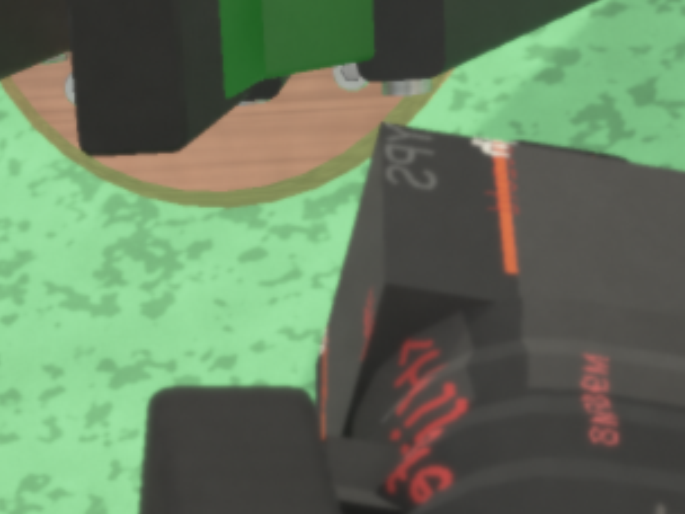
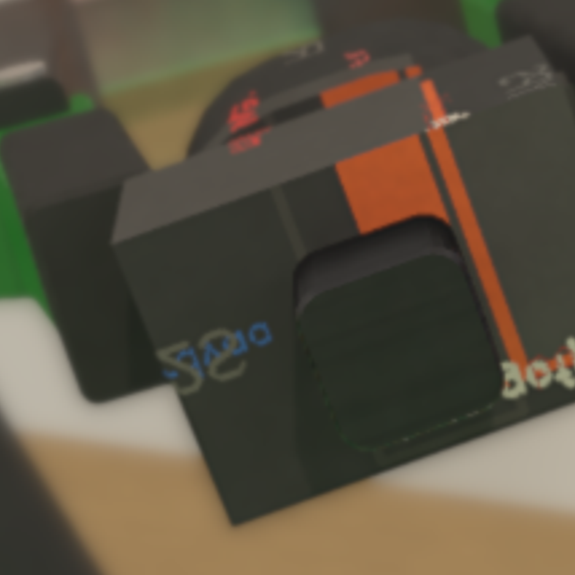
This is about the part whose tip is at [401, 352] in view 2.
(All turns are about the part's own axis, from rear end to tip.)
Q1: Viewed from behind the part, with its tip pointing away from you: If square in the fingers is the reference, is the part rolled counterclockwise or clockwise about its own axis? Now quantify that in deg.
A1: Clockwise, 6°

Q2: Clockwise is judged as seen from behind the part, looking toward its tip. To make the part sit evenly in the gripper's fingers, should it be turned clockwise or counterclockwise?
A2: Counterclockwise

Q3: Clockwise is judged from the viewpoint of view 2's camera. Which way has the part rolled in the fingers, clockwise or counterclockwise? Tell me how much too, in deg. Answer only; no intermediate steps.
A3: Counterclockwise, 6°

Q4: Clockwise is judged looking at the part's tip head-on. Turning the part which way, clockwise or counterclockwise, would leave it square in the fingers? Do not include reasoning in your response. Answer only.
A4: Clockwise
